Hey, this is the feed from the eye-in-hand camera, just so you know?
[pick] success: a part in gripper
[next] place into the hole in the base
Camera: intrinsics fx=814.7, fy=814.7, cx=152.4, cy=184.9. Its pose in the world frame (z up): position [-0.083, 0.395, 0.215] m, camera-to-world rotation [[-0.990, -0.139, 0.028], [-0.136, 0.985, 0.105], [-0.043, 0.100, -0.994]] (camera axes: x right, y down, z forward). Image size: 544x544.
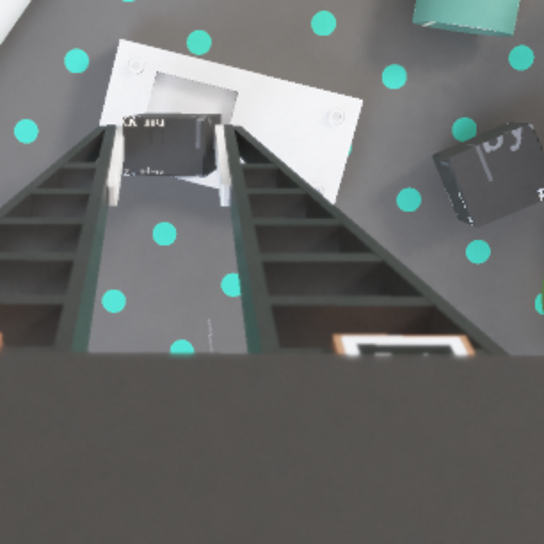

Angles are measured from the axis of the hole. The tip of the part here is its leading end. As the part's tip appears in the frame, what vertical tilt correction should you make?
Tip tilted down
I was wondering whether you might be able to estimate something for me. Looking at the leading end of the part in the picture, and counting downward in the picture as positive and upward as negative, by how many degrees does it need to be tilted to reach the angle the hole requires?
+2°
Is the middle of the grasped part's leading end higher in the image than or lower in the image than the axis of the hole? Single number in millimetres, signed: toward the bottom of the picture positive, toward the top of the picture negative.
+6.9
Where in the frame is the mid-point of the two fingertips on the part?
[169, 134]
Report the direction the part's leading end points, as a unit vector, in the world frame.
[-0.19, -0.06, -0.98]
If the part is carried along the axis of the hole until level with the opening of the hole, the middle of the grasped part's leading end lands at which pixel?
[183, 139]
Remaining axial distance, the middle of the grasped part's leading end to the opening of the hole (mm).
Unclear from nearly end-on: probably 0 to 11 mm. A side view would settle it.
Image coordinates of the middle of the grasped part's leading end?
[183, 139]
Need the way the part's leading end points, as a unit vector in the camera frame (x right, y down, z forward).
[0.24, -0.13, 0.96]
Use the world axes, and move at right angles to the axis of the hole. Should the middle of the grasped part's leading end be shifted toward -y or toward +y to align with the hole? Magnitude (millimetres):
7.1 mm -y
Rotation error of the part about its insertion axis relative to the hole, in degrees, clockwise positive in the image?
-14
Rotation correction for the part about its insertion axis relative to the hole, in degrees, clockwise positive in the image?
+14
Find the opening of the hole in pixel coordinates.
[189, 111]
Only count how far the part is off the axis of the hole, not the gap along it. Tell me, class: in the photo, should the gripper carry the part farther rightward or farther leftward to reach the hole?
It should carry it farther rightward.
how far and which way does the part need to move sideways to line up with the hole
1.6 mm right
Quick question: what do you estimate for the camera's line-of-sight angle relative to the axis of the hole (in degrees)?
1
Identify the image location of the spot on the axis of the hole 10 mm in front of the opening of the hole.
[189, 111]
